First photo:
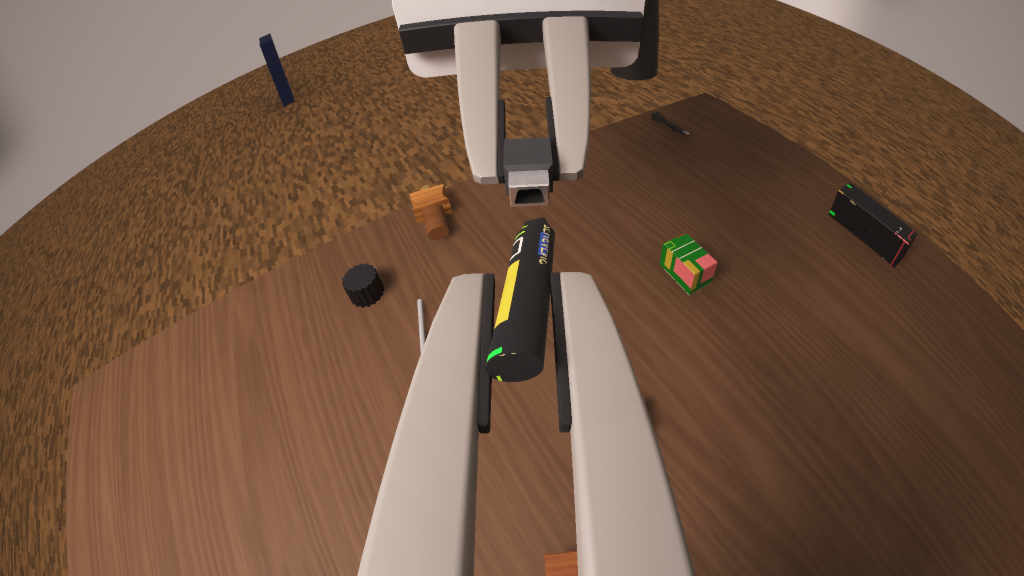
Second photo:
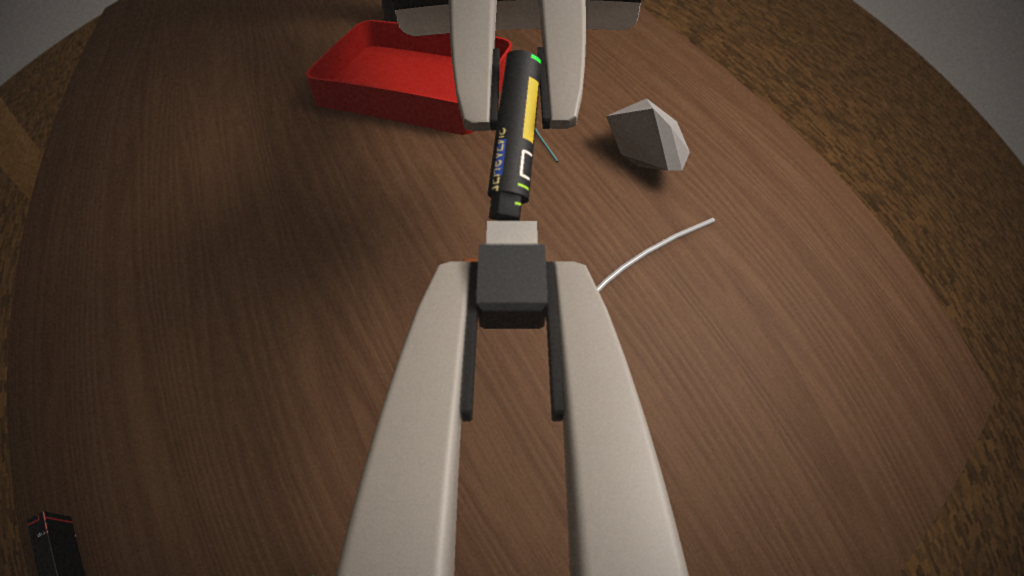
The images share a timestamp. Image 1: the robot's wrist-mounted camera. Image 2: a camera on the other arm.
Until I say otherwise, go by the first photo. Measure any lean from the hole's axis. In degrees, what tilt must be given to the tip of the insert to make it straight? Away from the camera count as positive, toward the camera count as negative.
-16.1°
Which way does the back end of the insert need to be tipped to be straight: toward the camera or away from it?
The back end needs to be tipped away from the camera.
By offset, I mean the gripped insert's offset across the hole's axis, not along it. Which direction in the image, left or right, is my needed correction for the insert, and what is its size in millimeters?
Left, 1.6 mm
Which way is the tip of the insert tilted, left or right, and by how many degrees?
Right, 5.6 degrees
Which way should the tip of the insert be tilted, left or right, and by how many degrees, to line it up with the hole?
Left, 5.6 degrees
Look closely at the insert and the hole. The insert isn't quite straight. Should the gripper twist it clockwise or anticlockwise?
clockwise
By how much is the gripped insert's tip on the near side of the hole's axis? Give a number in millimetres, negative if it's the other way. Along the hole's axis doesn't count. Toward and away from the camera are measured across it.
-4.8
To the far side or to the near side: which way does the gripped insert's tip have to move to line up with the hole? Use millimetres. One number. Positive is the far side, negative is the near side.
-4.8
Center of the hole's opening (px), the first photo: (529, 196)
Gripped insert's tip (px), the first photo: (536, 226)
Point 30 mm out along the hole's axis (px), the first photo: (532, 275)
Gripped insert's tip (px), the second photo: (505, 218)
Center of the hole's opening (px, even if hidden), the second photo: (511, 230)
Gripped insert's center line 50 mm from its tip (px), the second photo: (522, 72)
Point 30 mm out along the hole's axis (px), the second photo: (511, 147)
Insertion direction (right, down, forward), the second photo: [0.00, 0.86, -0.51]
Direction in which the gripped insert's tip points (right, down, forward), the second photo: [-0.10, 0.96, -0.25]
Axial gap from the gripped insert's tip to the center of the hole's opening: 7.7 mm
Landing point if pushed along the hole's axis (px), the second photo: (505, 242)
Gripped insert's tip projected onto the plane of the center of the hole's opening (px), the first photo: (535, 208)
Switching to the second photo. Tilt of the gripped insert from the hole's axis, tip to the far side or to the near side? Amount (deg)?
Far side, 16.2°
